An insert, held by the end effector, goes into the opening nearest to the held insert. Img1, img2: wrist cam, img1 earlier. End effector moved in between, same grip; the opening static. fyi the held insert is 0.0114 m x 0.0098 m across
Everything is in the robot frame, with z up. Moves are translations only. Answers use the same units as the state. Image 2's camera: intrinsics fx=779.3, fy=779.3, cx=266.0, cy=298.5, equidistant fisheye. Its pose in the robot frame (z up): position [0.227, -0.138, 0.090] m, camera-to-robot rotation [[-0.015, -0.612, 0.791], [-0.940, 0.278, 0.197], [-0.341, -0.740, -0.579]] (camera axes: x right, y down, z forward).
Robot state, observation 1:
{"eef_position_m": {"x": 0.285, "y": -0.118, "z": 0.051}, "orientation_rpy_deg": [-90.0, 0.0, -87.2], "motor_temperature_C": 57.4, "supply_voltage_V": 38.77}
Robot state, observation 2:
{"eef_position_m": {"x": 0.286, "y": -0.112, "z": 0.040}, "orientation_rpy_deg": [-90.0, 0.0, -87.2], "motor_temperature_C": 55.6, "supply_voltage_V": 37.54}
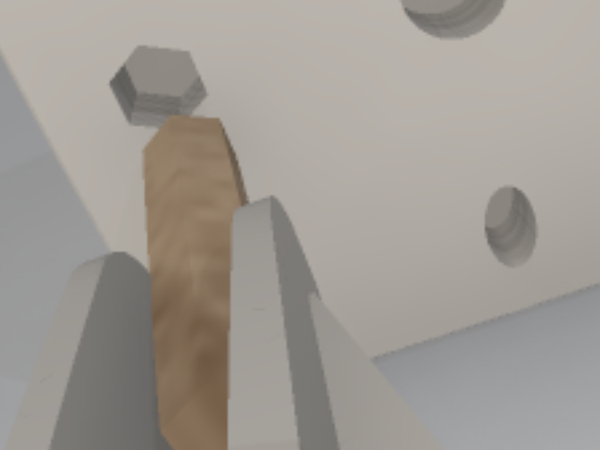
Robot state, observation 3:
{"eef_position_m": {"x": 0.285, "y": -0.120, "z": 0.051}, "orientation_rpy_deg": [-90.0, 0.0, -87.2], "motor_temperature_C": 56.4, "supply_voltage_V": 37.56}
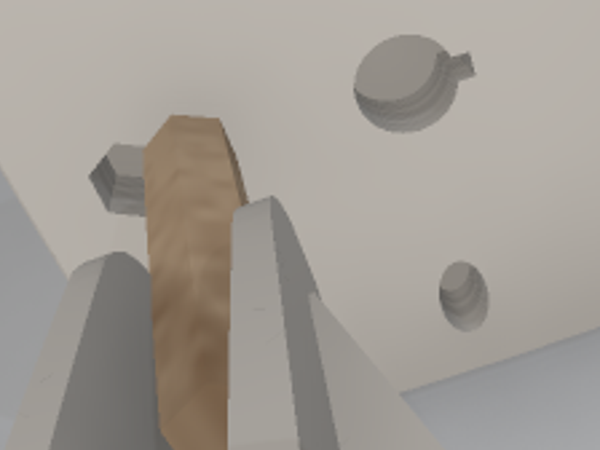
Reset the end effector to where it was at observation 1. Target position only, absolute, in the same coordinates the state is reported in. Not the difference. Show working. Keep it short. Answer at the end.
Now at {"x": 0.285, "y": -0.120, "z": 0.051}
Move by {"x": 0.000, "y": 0.002, "z": 0.000}
x: 0.285 + 0.000 = 0.285
y: -0.120 + 0.002 = -0.118
z: 0.051 + 0.000 = 0.051
Answer: {"x": 0.285, "y": -0.118, "z": 0.051}

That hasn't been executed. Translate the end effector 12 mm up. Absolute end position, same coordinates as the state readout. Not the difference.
{"x": 0.285, "y": -0.120, "z": 0.063}

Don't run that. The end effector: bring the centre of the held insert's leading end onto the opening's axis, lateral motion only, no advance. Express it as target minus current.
{"x": 0.000, "y": 0.009, "z": -0.002}

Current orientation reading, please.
[-90.0, 0.0, -87.2]
